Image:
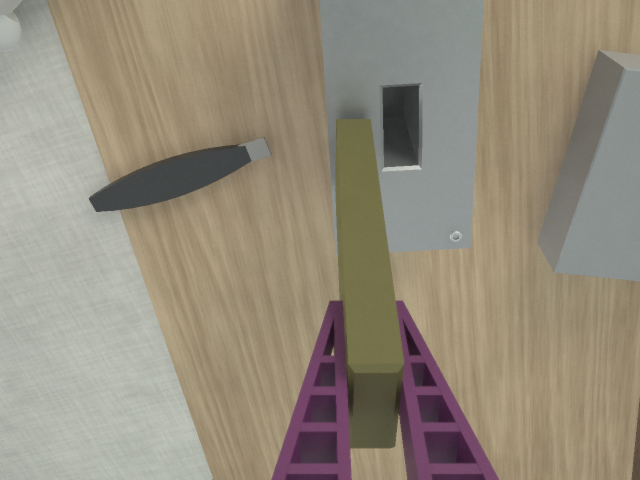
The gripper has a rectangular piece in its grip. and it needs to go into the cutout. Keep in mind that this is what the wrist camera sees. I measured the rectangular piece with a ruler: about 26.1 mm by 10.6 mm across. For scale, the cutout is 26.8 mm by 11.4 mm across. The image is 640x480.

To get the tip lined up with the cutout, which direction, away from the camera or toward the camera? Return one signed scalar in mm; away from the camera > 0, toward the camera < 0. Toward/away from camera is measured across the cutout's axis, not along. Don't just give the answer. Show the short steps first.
Tip at (352, 153), cutout at (401, 128)
Gap along the axis ≈ 1.8 mm
Pushed straight in, it lands at (351, 151)
Its miss has a component of 12.5 px away from the camera
Scale that way ≈ 2.92 px/mm
Offset = 12.5 / 2.92 = 4.3 mm
=> -4.3
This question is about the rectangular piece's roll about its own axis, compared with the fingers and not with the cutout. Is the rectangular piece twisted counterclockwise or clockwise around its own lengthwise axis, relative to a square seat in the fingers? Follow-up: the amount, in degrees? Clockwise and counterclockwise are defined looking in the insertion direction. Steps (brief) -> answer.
Across its tip, its midline runs from (339, 153) to (364, 153)
Square in the fingers, that would run from (339, 153) to (364, 153)
So it's rolled about 0°
=> 0°
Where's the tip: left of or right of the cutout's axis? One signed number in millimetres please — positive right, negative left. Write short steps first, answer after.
Tip at (352, 153), cutout at (401, 128)
Gap along the axis ≈ 1.8 mm
Pushed straight in, it lands at (351, 151)
Its miss has a component of 52.8 px left
Scale that way ≈ 3.14 px/mm
Offset = 52.8 / 3.14 = 16.8 mm
=> -16.8
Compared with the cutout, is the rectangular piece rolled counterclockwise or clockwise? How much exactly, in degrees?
4° clockwise
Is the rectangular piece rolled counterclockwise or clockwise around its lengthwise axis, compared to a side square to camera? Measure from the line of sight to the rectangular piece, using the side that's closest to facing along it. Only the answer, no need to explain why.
clockwise
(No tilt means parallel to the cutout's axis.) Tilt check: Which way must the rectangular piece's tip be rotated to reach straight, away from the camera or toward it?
The tip must be rotated 8° away from the camera.
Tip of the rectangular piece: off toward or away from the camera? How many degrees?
Toward, 8°
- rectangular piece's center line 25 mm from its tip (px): (355, 197)
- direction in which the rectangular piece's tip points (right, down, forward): [-0.01, -0.61, 0.80]
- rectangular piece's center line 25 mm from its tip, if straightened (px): (355, 187)
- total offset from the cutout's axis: 17.4 mm
